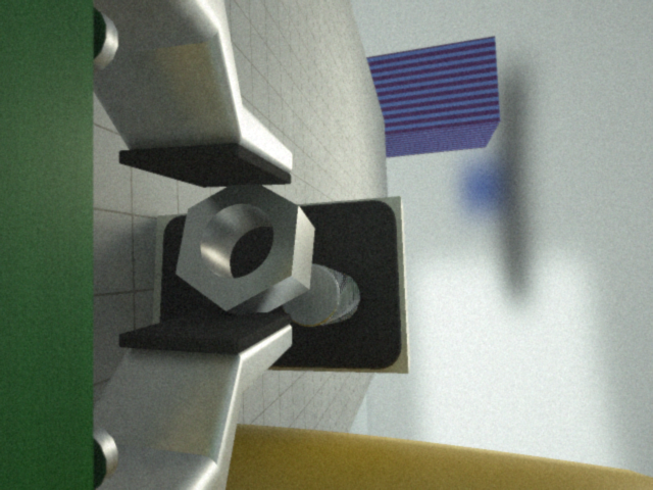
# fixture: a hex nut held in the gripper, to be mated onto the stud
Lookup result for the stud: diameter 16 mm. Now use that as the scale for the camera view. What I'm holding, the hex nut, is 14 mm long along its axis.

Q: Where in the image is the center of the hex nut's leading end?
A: (261, 258)

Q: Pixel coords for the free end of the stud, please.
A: (308, 294)

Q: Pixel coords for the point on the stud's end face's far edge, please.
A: (281, 289)

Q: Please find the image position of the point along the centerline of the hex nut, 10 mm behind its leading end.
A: (243, 245)

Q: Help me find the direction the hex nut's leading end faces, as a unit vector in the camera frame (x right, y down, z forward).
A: [0.22, 0.30, 0.93]

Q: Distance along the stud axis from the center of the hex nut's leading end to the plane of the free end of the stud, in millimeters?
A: 6.5 mm

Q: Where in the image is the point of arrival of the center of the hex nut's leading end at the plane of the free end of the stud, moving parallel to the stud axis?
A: (271, 261)

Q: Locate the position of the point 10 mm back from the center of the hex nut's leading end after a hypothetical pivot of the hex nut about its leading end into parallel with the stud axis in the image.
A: (242, 253)

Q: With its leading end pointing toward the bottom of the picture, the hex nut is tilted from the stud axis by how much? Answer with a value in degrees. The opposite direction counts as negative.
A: 10

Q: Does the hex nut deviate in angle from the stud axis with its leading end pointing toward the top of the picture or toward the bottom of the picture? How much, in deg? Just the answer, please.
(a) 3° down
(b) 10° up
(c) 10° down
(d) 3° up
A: c

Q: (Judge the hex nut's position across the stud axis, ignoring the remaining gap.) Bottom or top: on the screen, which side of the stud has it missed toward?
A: top

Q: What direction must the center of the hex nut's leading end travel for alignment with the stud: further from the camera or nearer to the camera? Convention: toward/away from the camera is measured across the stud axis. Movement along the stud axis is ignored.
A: Nearer

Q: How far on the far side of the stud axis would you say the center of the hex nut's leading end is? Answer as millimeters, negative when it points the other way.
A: 11.5
